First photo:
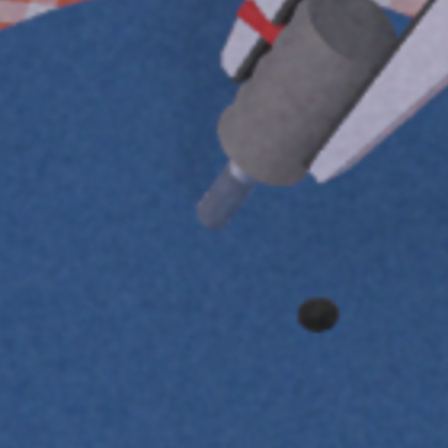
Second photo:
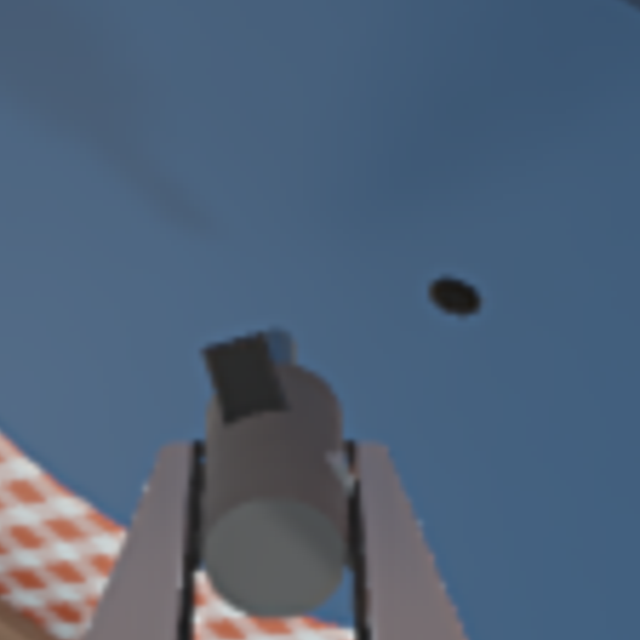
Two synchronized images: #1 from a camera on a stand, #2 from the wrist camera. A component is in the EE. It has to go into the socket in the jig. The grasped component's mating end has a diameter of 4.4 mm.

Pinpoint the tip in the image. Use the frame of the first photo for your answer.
(211, 216)

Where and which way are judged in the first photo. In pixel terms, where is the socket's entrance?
(318, 314)

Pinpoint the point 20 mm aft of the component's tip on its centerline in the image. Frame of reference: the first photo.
(280, 122)

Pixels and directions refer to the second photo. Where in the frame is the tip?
(274, 348)

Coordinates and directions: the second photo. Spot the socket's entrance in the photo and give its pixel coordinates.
(454, 297)

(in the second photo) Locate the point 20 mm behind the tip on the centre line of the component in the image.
(274, 446)

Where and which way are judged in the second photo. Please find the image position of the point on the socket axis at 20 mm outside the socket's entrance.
(394, 457)

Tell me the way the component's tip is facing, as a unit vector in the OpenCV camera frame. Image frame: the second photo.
[0.00, -0.46, 0.89]

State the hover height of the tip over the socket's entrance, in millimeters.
9.1

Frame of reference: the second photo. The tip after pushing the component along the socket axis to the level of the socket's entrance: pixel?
(304, 280)

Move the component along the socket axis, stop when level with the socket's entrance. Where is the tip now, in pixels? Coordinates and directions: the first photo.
(221, 257)

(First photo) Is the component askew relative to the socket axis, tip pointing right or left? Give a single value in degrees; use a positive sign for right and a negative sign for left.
-32.3

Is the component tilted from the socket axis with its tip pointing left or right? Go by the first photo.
Left

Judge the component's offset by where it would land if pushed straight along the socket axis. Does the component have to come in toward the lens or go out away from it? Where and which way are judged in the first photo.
in

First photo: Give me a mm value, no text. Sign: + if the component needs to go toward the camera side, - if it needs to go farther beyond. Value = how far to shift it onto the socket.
11.7

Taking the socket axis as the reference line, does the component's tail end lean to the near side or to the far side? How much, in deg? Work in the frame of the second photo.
30.5 degrees to the near side

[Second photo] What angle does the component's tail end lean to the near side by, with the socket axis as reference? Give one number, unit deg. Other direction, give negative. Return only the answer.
30.5
